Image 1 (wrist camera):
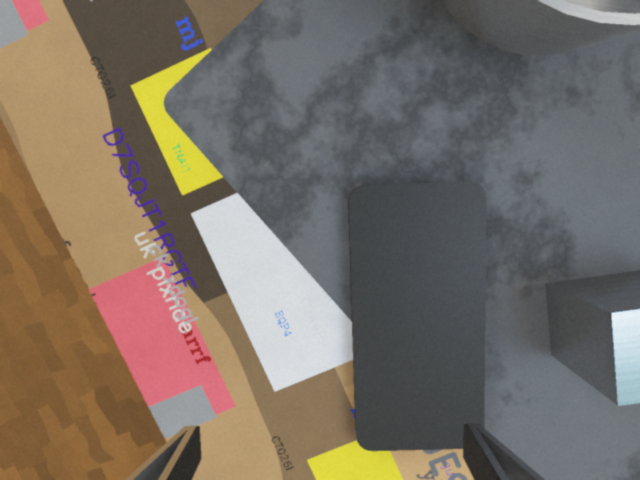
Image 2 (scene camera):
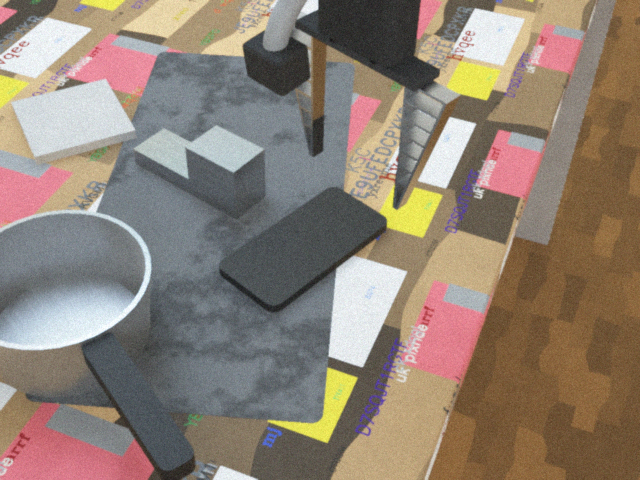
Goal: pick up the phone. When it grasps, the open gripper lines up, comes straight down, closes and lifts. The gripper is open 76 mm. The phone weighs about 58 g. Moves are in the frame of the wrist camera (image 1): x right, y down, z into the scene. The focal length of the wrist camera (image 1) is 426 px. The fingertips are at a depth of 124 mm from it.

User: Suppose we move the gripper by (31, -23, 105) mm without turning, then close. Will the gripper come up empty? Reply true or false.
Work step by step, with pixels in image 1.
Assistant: Open fingertips: (313, 307) and (455, 305)
Their height above the table: -10 mm
Way in: a finger hits the phone at (466, 325).
Answer: true

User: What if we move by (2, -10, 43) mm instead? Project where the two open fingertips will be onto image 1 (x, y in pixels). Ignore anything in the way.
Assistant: (237, 363) and (431, 361)

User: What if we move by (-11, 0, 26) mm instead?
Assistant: (190, 407) and (406, 405)

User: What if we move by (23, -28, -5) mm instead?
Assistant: (279, 350) and (552, 347)

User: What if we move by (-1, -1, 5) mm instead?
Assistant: (201, 430) and (453, 428)

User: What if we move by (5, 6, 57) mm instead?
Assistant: (250, 392) and (430, 390)

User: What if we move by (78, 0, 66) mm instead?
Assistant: (417, 371) and (589, 370)
